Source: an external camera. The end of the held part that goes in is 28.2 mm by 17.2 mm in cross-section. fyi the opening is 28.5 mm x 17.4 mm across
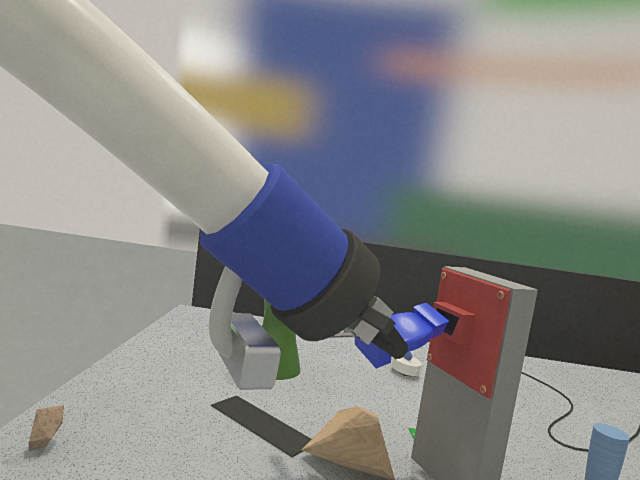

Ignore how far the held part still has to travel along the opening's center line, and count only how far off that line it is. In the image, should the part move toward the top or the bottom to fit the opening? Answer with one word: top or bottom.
bottom
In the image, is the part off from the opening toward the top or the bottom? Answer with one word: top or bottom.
top
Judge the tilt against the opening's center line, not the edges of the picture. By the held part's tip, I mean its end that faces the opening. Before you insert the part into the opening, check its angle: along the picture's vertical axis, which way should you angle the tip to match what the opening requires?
Down
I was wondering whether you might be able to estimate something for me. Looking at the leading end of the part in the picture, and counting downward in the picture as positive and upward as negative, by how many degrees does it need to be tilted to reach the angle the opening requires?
+16°
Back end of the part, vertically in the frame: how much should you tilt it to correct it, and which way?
16°, up
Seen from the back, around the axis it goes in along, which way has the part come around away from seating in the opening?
Clockwise
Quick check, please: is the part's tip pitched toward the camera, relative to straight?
Yes
